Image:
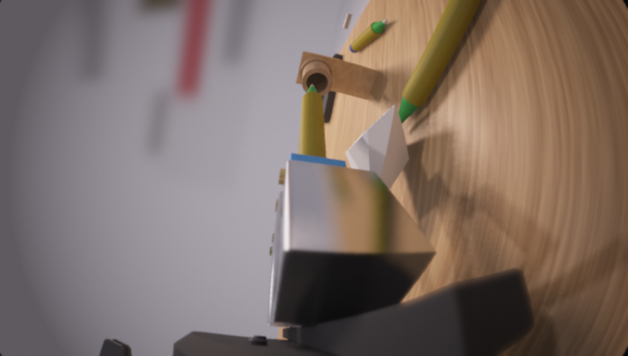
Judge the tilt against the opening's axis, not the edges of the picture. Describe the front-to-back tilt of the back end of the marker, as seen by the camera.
Leaning away from the camera

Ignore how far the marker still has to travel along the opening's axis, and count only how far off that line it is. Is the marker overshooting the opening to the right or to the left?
left
